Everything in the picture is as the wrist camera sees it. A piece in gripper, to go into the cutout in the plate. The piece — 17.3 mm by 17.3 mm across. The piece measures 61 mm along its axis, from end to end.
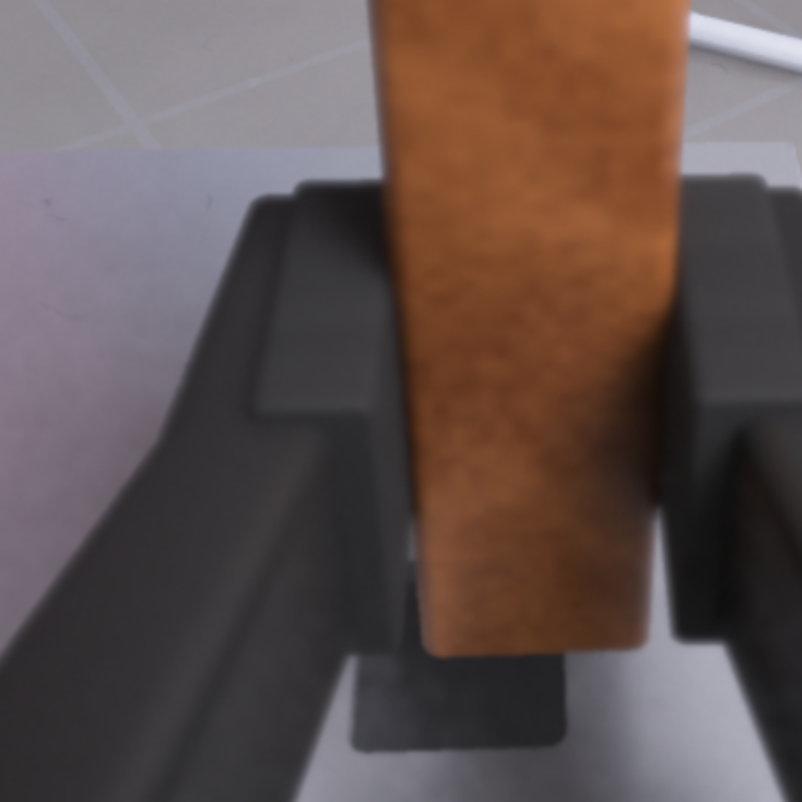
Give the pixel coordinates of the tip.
(535, 554)
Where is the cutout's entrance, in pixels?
(461, 648)
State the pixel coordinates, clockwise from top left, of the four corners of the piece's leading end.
(433, 470), (635, 465), (651, 650), (421, 656)
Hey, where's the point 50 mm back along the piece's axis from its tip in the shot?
(530, 35)
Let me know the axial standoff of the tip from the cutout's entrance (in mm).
12 mm
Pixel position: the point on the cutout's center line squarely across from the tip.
(455, 558)
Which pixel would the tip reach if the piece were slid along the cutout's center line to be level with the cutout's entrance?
(536, 644)
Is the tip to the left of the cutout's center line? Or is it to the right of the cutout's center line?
Right
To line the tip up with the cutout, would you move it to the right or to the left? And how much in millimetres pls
Left, 6 mm
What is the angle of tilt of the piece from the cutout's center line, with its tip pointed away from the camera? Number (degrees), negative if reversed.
0.1
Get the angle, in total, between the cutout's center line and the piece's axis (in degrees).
0.1°
